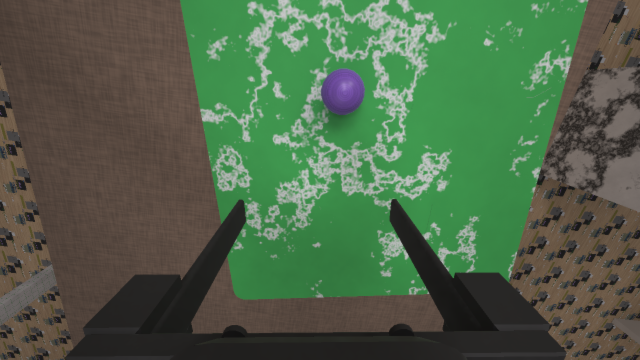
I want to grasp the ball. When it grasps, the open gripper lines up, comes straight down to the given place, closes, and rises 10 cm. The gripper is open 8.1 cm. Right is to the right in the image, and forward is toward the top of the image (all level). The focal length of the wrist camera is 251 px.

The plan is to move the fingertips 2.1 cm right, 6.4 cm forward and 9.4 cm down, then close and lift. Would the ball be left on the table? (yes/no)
no
